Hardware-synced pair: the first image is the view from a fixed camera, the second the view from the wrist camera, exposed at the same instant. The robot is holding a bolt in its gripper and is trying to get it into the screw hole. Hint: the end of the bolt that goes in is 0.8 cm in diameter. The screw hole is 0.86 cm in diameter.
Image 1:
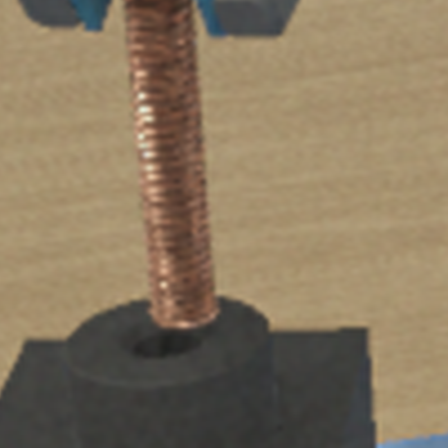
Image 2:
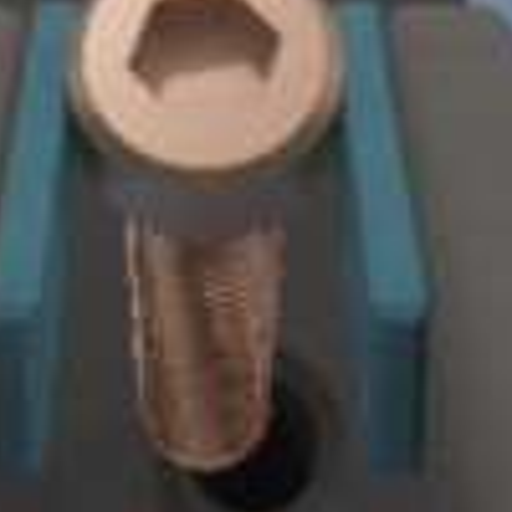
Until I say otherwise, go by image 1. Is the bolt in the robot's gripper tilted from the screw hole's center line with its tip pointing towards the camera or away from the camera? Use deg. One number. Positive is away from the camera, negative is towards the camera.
1
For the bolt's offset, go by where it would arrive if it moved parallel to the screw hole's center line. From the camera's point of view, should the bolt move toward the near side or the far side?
Toward the far side.
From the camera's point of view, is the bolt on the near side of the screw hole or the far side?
The near side.
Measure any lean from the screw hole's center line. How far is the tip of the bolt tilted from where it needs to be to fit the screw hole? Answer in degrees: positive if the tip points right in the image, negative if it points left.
-2°
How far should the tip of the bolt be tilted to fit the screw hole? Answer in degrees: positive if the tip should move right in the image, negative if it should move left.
+2°
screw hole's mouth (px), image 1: (165, 336)
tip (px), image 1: (184, 315)
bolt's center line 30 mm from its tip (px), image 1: (162, 57)
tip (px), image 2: (204, 403)
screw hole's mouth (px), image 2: (253, 436)
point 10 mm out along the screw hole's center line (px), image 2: (263, 378)
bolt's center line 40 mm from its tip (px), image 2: (204, 101)
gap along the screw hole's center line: 3.2 mm
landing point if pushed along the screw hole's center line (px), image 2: (202, 421)
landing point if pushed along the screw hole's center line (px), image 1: (187, 340)
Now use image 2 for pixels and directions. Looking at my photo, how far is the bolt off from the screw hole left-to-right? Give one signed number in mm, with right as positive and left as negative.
-3.2 mm
